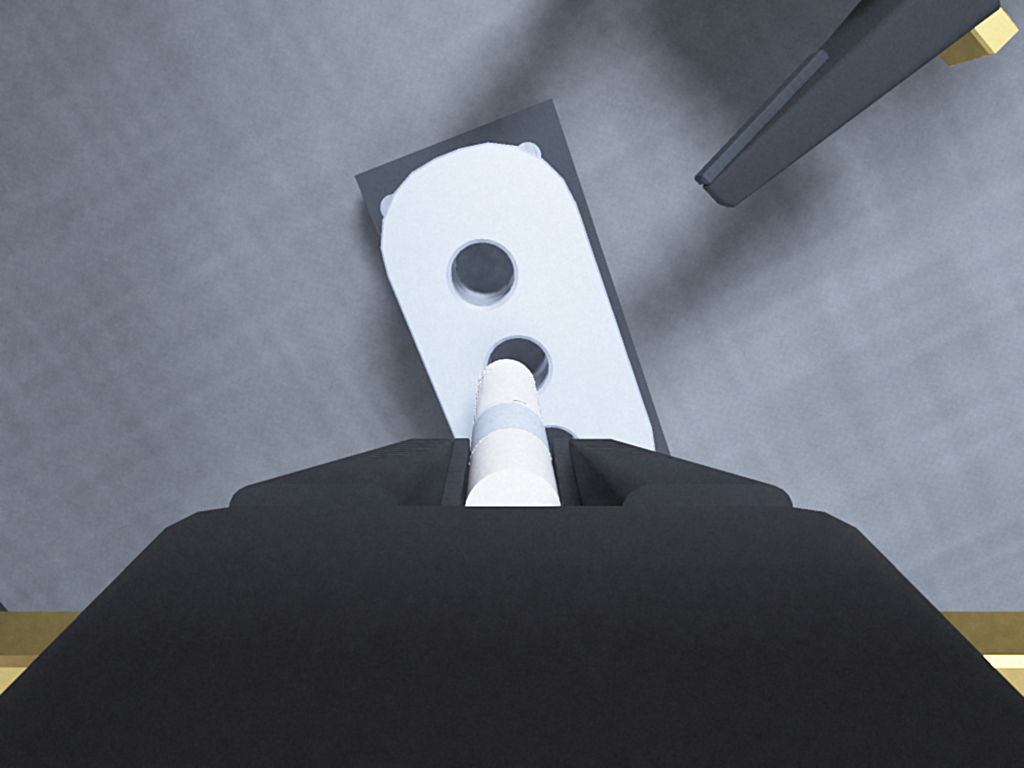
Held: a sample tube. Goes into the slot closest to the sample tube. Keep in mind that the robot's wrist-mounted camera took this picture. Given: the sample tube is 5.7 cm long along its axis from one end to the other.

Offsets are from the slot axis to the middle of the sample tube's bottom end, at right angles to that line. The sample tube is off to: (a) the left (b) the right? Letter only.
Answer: a

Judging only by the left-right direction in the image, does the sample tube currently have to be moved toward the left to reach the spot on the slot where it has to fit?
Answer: No

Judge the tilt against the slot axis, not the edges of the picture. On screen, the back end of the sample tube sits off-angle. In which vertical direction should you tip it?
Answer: Down

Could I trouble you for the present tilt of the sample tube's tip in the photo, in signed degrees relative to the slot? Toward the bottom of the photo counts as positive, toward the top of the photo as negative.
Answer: +2°
